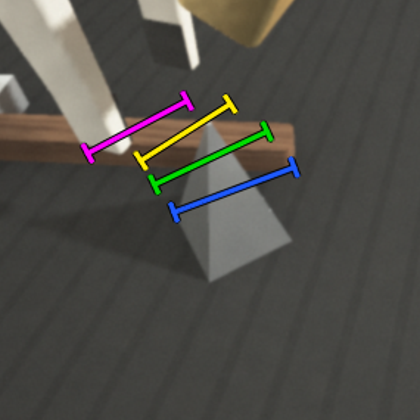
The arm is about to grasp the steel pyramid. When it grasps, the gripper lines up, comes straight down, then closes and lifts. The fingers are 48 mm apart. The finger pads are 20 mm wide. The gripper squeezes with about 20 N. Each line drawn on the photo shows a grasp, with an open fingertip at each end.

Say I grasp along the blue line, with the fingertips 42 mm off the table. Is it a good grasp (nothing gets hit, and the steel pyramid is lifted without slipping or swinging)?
Yes.
